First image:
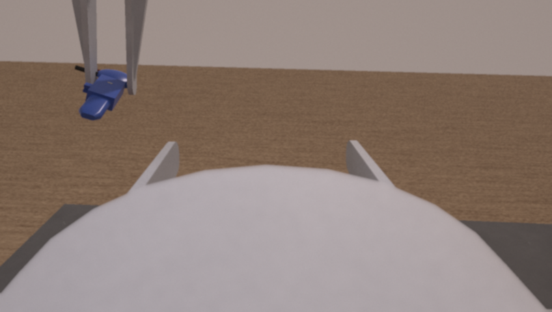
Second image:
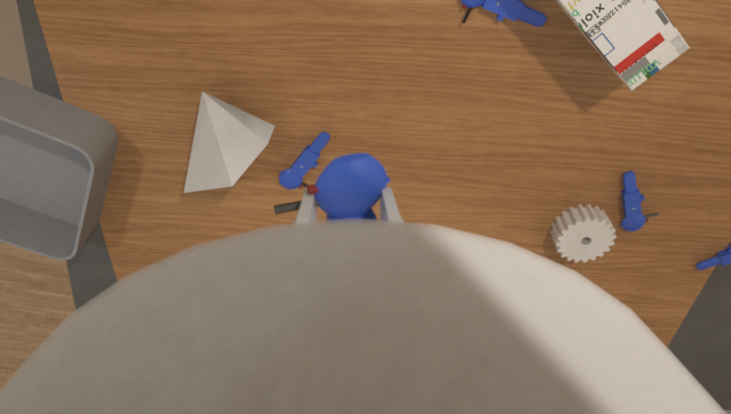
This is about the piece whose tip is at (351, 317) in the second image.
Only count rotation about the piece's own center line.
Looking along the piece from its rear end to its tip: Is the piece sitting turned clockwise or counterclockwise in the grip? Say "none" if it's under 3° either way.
counterclockwise
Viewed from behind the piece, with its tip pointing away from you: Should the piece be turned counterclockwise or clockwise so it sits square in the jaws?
clockwise
